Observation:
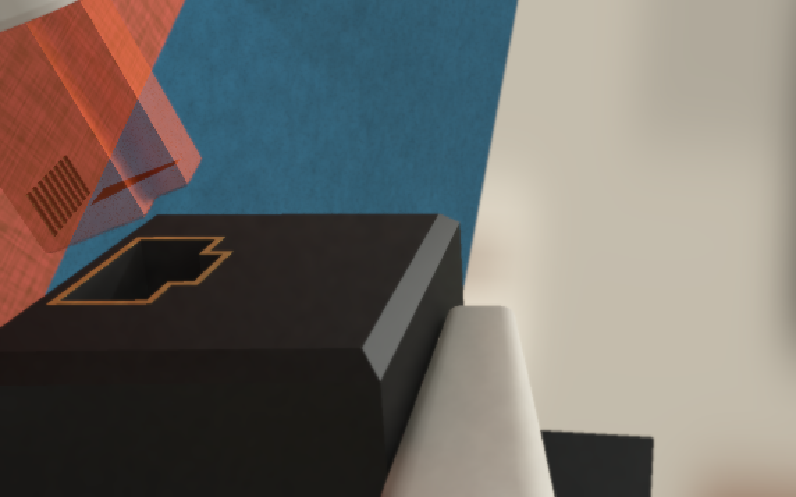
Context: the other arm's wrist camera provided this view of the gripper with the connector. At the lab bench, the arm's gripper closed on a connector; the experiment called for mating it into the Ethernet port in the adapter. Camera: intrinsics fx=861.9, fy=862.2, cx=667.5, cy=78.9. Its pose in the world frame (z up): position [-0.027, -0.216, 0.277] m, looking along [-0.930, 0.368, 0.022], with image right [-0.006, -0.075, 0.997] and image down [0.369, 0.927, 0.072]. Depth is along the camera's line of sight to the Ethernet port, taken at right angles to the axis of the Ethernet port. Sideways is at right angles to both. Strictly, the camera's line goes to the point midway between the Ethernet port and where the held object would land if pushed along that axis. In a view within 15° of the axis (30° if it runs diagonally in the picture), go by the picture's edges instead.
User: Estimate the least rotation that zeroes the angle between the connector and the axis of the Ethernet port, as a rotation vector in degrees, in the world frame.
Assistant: [-17, 3, -9]
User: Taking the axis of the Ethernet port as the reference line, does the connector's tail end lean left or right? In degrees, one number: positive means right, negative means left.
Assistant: -19.4
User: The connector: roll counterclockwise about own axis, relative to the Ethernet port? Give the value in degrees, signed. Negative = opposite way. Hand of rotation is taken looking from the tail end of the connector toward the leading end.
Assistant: 14.0
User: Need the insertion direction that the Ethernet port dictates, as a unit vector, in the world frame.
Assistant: [0.14, 0.99, 0.06]
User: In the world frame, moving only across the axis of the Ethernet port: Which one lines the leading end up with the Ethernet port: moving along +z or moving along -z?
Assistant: -z
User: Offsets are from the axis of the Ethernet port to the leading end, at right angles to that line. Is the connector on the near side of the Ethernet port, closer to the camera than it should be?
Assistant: Yes
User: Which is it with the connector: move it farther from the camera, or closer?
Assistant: Move it farther from the camera, 11.6 mm.
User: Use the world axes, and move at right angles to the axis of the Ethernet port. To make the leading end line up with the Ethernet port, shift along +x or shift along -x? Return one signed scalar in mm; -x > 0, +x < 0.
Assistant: 10.0
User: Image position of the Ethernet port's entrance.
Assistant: [143, 268]
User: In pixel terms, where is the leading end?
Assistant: [122, 201]
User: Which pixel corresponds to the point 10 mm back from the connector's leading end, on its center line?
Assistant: [48, 83]
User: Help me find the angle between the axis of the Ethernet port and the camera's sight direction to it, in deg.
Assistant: 67.5°
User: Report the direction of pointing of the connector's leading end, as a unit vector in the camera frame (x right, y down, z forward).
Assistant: [0.29, 0.88, 0.37]
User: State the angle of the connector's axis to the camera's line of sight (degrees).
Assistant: 74.9°
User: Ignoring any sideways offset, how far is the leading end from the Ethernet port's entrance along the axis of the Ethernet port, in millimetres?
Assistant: 10.4 mm
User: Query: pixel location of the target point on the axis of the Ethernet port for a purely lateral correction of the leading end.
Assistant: [127, 157]
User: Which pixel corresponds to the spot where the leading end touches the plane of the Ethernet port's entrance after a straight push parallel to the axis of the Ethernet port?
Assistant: [140, 327]
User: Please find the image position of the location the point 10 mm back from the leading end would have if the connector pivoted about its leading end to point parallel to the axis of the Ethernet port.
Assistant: [103, 71]
